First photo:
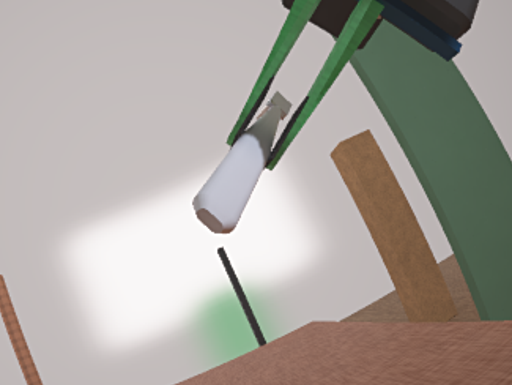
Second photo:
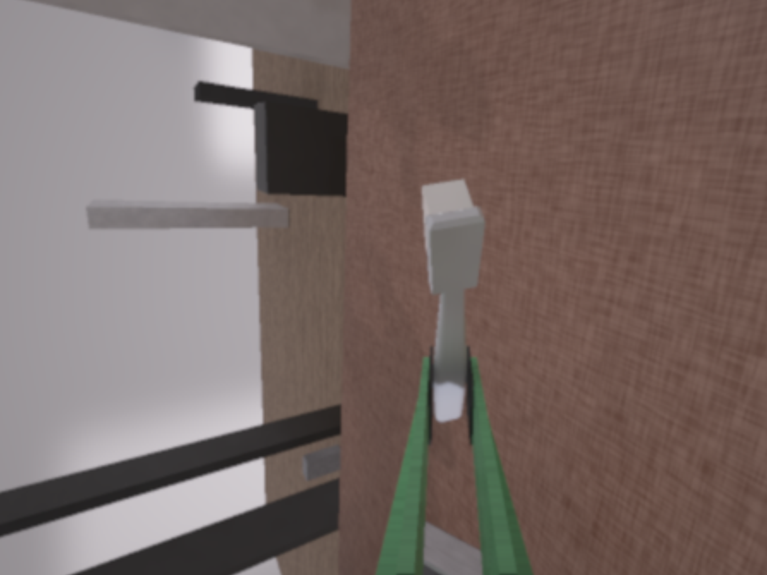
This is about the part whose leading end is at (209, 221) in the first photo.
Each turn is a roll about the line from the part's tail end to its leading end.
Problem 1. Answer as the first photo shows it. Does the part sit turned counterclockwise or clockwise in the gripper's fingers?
clockwise
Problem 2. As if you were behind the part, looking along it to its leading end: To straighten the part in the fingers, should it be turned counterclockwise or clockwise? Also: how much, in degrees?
clockwise, 12.5°
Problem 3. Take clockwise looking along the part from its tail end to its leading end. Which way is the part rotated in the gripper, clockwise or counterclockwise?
counterclockwise
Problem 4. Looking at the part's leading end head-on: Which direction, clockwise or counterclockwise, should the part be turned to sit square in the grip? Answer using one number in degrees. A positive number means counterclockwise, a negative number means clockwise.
12.5
